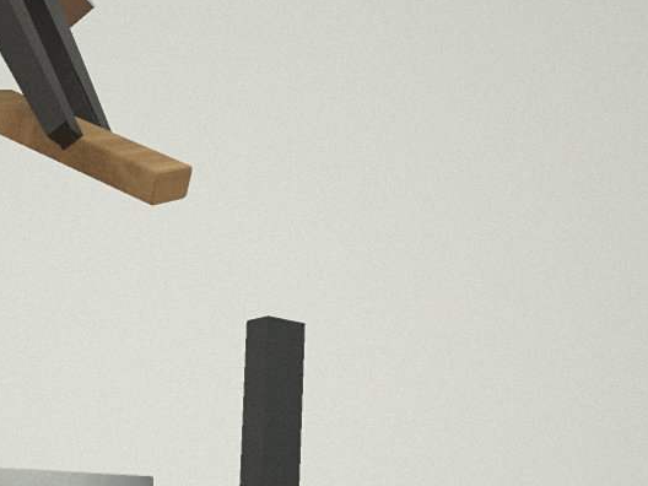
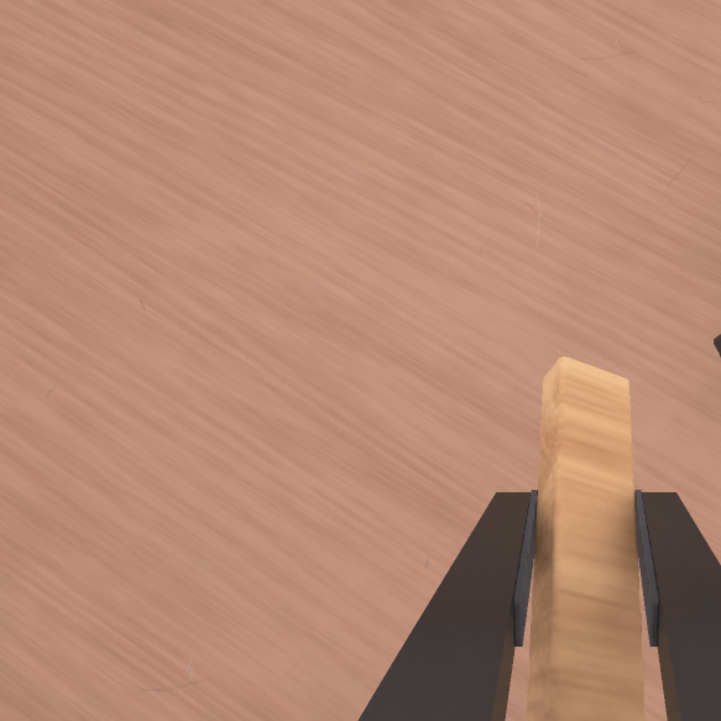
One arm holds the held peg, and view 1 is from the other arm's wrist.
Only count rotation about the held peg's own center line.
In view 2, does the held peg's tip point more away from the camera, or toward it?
Away

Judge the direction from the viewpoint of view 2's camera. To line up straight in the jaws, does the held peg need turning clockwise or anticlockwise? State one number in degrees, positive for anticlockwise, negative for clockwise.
29

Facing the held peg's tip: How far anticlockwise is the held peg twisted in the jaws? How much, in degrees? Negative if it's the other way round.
29

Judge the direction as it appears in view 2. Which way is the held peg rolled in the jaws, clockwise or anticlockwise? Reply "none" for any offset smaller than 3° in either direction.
Clockwise
